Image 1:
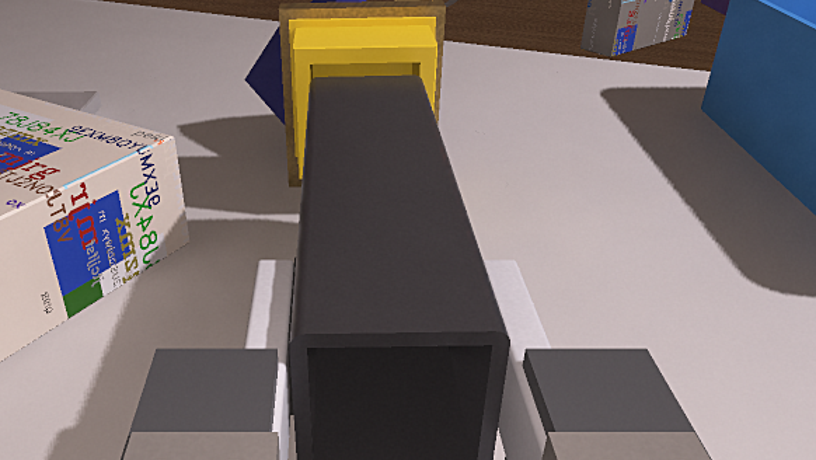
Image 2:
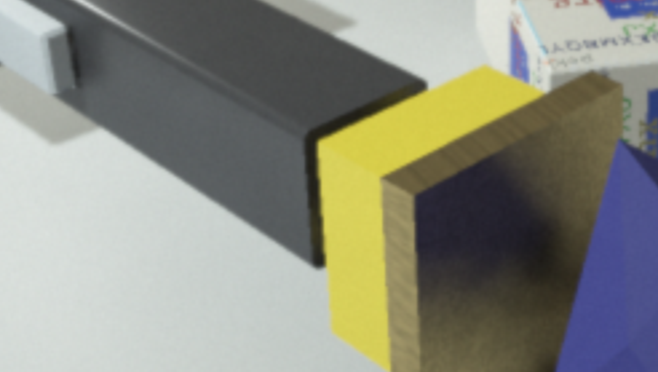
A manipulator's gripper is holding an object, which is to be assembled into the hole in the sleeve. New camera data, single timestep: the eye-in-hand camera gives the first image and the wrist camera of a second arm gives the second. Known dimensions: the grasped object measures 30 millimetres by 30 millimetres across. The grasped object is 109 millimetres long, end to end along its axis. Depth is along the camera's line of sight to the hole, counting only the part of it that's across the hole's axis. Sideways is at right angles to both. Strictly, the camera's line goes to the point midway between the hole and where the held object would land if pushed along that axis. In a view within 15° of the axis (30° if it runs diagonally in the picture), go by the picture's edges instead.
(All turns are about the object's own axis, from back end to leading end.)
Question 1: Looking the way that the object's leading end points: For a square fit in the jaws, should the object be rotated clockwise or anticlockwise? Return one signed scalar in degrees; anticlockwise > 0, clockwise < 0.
-1
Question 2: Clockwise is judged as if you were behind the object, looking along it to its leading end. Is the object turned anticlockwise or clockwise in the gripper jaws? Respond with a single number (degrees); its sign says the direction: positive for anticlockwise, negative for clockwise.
1
